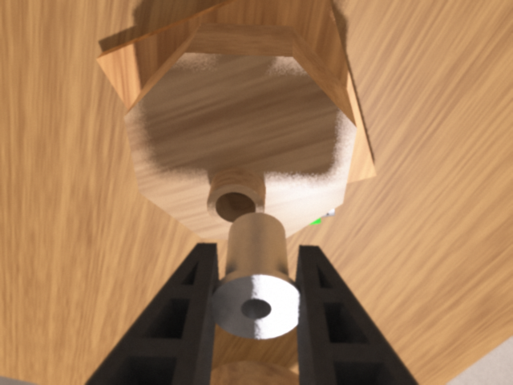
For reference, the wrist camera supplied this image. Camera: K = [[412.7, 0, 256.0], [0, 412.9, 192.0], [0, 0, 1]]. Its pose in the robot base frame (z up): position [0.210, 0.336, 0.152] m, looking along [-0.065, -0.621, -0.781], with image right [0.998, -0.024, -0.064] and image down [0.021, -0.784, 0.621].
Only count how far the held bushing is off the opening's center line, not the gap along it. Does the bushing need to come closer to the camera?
No.
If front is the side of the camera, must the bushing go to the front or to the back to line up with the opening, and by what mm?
To the back, 22.7 mm.
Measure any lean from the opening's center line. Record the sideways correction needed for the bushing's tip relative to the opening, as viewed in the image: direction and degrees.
Right, 3°
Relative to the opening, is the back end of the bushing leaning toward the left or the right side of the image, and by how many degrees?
Toward the right side, 3 degrees
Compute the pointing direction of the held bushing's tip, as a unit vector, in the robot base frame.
[-0.06, -0.07, -1.00]
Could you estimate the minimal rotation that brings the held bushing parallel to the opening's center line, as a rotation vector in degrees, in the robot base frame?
[4, -3, 0]
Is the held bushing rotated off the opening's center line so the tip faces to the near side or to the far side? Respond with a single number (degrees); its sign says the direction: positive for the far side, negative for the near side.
5
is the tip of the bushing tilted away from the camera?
yes
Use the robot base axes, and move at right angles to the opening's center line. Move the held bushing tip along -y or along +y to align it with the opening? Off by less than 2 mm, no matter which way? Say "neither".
-y
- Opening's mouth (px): (235, 208)
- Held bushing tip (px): (257, 235)
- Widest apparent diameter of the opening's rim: 41 px
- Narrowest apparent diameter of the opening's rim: 31 px
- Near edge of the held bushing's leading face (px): (260, 212)
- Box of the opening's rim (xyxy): [215, 192, 255, 223]
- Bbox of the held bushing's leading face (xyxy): [228, 212, 285, 256]
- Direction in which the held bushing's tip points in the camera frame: [0.01, -0.56, 0.83]
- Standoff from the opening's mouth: 34.7 mm
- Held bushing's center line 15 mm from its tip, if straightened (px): (252, 284)
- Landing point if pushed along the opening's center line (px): (264, 155)
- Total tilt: 5°
